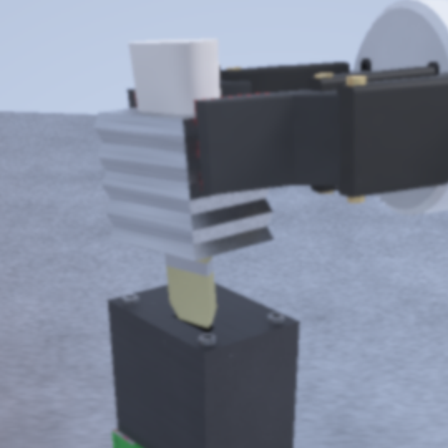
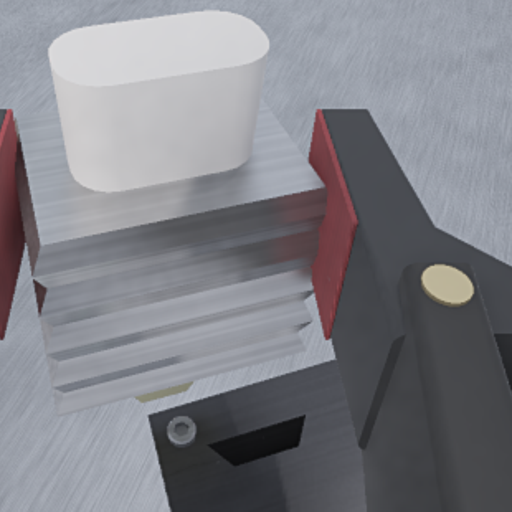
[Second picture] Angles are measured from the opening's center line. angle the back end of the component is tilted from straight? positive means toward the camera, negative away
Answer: -1.6°
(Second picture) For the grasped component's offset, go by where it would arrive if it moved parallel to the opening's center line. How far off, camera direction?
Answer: 7.8 mm too far from the camera.
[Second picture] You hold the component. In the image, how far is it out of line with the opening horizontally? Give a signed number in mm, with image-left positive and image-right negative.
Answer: +17.3 mm
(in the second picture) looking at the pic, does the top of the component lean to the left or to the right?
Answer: right
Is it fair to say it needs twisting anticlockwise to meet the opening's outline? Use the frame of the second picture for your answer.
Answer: No
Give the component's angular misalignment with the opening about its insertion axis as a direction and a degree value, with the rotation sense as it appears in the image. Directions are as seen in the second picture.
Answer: anticlockwise 2.1 deg
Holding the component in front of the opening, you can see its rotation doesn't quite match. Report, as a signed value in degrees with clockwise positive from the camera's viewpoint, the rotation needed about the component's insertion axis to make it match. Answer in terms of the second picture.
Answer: +2.1 degrees
